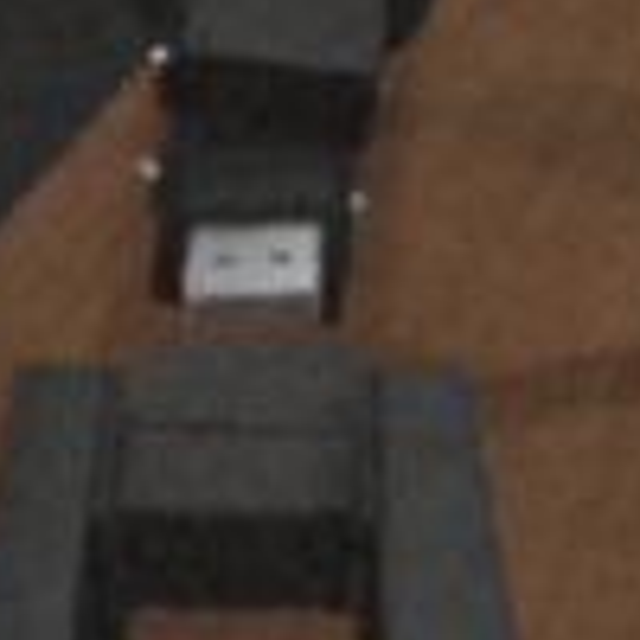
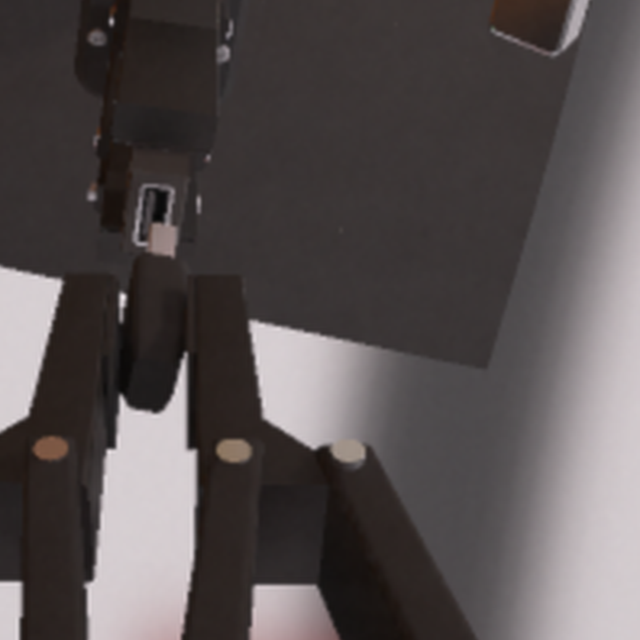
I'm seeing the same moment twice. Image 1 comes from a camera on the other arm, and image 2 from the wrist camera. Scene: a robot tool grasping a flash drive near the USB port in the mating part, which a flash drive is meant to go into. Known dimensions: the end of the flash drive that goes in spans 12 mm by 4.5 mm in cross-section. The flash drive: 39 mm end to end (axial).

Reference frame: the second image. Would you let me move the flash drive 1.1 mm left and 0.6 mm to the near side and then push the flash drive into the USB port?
Not yet. Twist the flash drive 4° counterclockwise, as seen from its rear end. Then make that move, and guide it straight in.

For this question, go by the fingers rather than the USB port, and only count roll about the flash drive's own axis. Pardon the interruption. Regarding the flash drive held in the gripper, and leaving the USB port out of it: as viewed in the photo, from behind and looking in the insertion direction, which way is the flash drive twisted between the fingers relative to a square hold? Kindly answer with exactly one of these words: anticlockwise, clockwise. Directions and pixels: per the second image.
clockwise

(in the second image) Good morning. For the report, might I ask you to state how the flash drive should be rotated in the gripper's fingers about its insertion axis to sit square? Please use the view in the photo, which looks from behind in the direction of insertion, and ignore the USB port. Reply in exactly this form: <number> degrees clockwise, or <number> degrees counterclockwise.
12 degrees counterclockwise

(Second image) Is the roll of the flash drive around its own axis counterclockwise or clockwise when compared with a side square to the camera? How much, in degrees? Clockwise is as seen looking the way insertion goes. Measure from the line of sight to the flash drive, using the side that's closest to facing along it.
clockwise, 9°
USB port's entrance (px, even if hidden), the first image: x=250, y=392
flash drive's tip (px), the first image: x=250, y=312
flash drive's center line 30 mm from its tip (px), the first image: x=266, y=153
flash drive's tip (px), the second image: x=157, y=251
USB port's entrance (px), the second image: x=153, y=216
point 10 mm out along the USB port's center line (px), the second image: x=151, y=244
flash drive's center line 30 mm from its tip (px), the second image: x=152, y=351
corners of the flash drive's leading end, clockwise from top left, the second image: x=151, y=221, x=176, y=225, x=163, y=279, x=139, y=275
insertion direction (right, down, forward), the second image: [-0.01, -0.55, 0.83]
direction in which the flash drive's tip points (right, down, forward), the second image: [0.00, -0.55, 0.84]
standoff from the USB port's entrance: 11.1 mm
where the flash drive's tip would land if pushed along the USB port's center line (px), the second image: x=159, y=219
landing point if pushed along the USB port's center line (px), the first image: x=244, y=381

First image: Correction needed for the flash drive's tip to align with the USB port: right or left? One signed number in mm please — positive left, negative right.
-0.7
